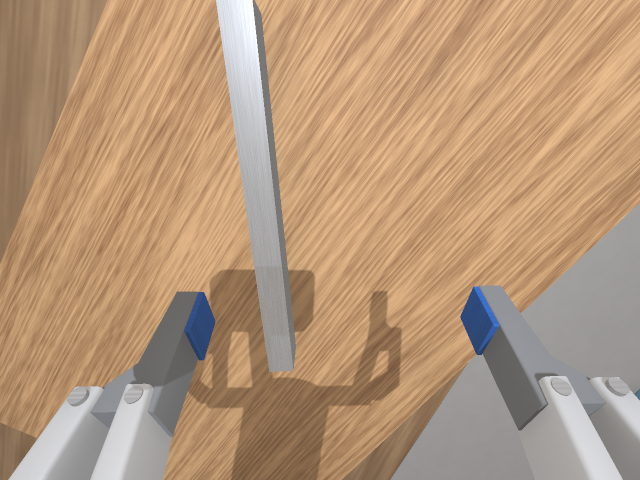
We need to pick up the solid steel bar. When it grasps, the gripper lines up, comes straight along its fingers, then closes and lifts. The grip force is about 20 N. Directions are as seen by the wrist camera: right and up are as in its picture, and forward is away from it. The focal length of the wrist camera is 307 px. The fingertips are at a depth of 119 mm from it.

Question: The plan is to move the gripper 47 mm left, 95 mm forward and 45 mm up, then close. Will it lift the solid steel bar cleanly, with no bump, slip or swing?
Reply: Yes.

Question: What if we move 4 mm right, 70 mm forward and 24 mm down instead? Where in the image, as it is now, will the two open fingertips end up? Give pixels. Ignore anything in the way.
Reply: (257, 321) and (417, 318)

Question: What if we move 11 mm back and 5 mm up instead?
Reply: (199, 298) and (481, 292)

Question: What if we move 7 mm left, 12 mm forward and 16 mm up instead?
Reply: (203, 263) and (435, 259)

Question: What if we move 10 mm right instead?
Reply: (235, 306) and (490, 301)

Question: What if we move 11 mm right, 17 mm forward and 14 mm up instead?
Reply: (249, 266) and (473, 261)

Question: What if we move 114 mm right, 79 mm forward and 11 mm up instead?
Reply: (430, 263) and (584, 260)

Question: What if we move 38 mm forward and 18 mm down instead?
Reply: (236, 326) and (430, 322)
